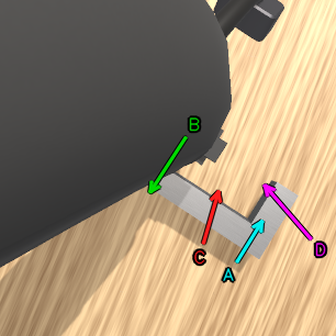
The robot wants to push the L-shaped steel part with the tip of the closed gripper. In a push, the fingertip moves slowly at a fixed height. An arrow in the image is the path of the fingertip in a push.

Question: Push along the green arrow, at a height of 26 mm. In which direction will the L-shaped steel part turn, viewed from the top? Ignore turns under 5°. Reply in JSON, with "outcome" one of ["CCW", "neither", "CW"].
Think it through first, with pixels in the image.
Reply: The push goes from (185, 137) to (150, 191).
In the image, it goes mostly down.
The center of mass is at (223, 207).
The push's line passes left of the center of mass.
Pushing down, left of the center of mass, turns it counterclockwise.
Answer: {"outcome": "CCW"}
